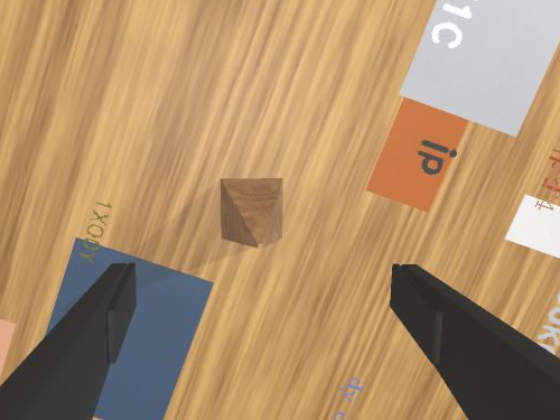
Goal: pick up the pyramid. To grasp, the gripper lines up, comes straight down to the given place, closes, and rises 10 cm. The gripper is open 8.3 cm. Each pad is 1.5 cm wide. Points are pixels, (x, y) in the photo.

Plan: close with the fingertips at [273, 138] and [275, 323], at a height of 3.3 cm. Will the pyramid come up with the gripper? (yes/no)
yes
